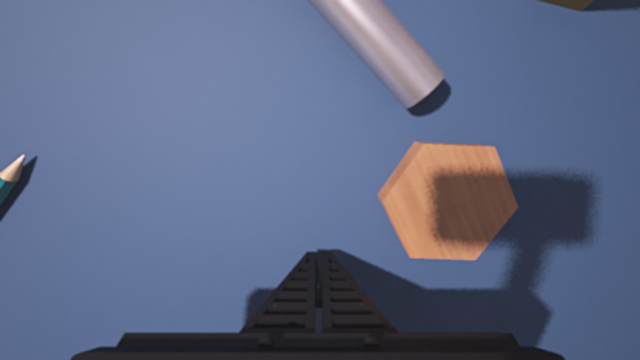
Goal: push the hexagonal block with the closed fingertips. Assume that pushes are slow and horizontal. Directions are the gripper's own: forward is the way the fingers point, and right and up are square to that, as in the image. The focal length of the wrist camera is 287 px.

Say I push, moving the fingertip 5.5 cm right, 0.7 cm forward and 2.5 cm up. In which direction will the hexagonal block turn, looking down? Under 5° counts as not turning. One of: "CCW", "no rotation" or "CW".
no rotation
